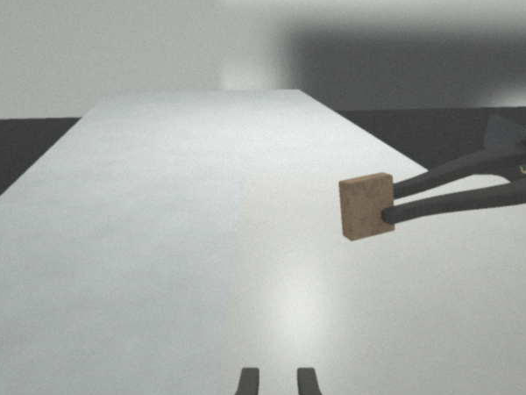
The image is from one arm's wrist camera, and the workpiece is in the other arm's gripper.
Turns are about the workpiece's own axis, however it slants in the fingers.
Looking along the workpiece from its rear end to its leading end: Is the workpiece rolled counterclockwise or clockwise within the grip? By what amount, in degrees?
clockwise, 17°
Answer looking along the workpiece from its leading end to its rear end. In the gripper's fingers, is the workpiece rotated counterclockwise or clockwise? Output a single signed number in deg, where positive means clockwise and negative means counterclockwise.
-17
